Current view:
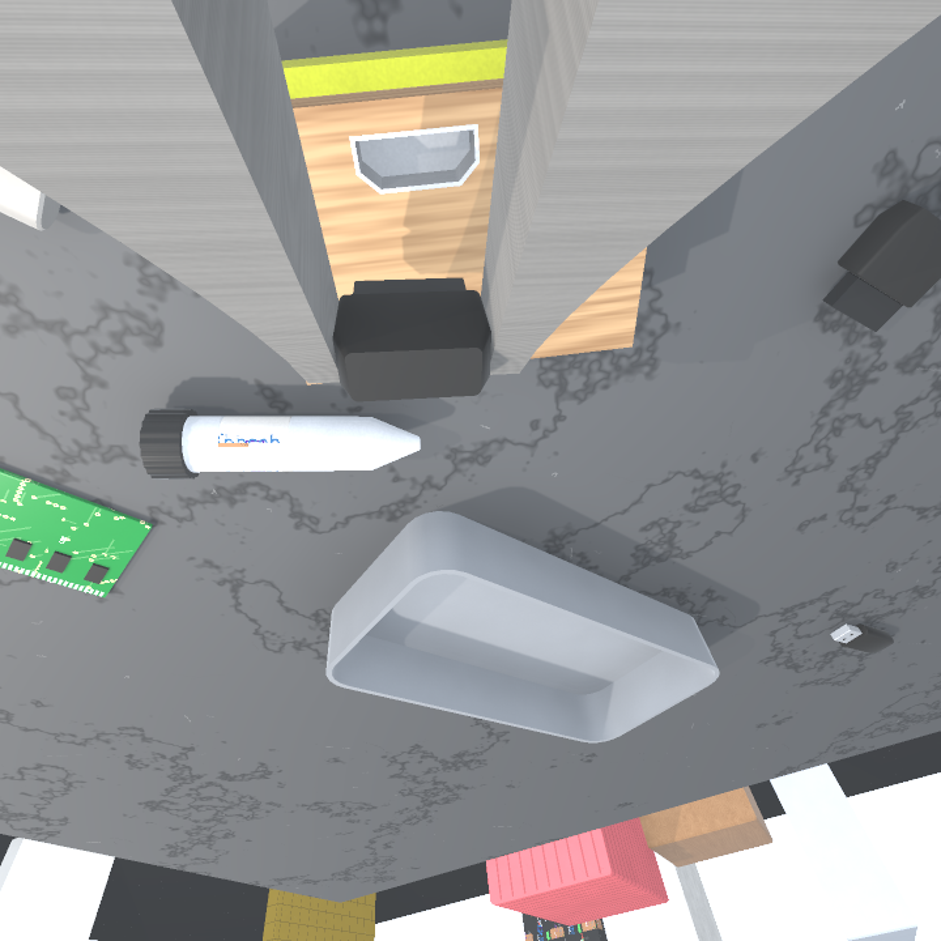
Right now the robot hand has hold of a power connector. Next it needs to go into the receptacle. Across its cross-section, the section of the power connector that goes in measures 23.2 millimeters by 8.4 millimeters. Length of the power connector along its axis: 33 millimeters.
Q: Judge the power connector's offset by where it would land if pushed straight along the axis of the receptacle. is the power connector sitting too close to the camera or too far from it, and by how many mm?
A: too far from the camera, 24.3 mm
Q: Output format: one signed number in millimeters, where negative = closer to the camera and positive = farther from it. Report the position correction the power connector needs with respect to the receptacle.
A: -24.3
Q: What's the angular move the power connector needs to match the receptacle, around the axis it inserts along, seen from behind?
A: 5 degrees counterclockwise
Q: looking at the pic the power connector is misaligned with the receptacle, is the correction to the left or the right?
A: to the right
